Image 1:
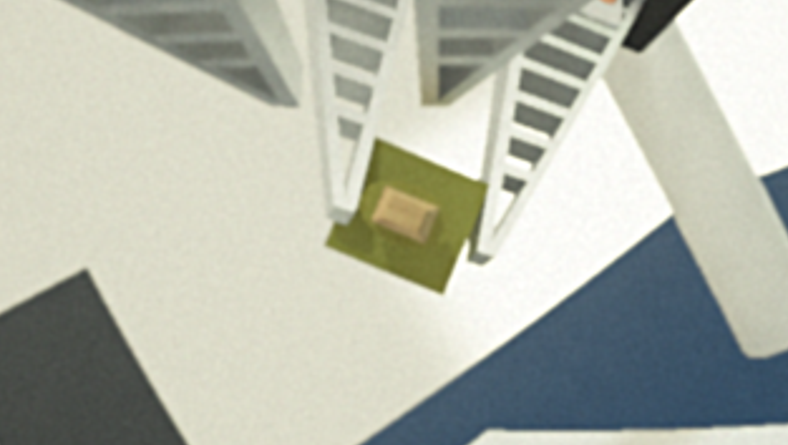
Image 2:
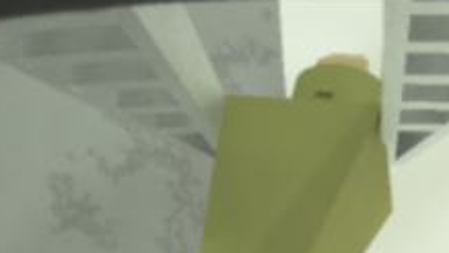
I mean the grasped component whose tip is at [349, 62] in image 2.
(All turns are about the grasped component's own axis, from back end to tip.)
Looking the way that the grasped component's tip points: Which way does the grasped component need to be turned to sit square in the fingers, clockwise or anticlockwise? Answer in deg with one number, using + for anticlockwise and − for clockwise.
-5
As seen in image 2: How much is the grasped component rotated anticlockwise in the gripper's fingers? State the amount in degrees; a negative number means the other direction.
5
